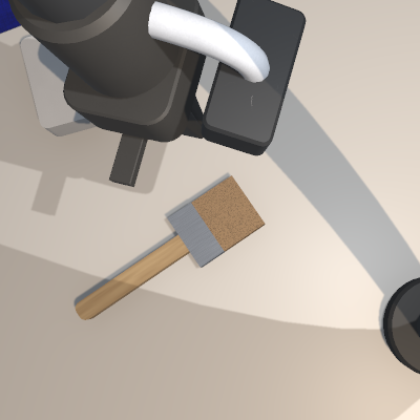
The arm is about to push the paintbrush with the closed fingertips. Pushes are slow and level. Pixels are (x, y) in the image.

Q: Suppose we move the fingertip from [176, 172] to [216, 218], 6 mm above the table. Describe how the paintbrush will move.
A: It slides, and turns clockwise by about 15° (seen from above).
